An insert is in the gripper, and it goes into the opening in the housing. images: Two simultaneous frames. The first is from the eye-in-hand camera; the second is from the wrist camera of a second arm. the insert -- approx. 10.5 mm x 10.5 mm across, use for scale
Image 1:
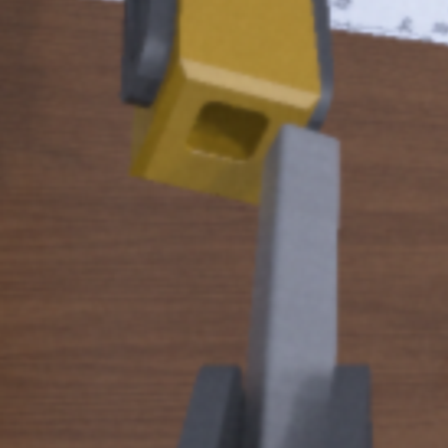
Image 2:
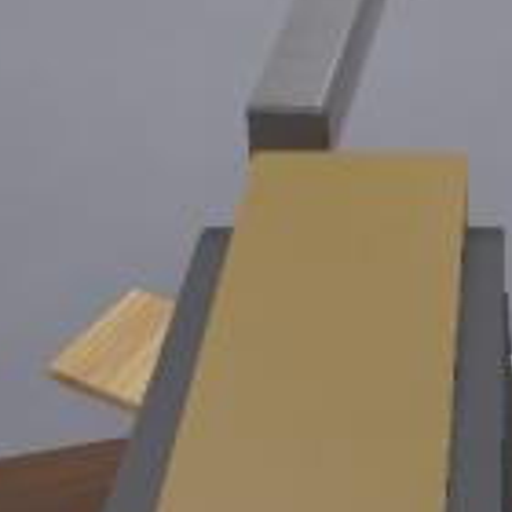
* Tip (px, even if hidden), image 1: (300, 150)
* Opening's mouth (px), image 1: (227, 132)
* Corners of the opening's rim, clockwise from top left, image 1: (205, 99), (272, 116), (248, 164), (183, 148)
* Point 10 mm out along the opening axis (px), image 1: (228, 172)
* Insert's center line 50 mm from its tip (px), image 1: (289, 384)
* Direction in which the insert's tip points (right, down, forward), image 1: [-0.07, -0.63, 0.77]
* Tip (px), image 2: (287, 142)
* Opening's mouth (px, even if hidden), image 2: (369, 215)
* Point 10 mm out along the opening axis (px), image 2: (377, 163)
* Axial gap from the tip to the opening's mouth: 6.9 mm
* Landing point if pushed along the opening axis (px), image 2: (278, 177)
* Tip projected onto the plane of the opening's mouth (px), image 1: (298, 123)
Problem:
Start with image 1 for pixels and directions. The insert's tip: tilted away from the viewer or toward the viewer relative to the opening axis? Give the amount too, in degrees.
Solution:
Away, 1.5 deg
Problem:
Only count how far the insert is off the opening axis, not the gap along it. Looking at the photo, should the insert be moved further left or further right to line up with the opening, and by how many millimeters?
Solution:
Further left, 12.3 mm
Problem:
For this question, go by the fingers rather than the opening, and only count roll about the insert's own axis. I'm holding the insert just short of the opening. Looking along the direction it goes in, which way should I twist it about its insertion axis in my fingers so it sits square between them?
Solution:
Counterclockwise
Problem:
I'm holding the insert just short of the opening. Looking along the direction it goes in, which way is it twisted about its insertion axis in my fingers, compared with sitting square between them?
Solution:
Clockwise
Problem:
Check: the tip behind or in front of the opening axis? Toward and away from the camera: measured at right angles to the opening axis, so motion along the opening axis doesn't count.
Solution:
In front
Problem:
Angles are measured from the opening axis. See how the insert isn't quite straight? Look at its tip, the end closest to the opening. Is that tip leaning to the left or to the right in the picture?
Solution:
Right
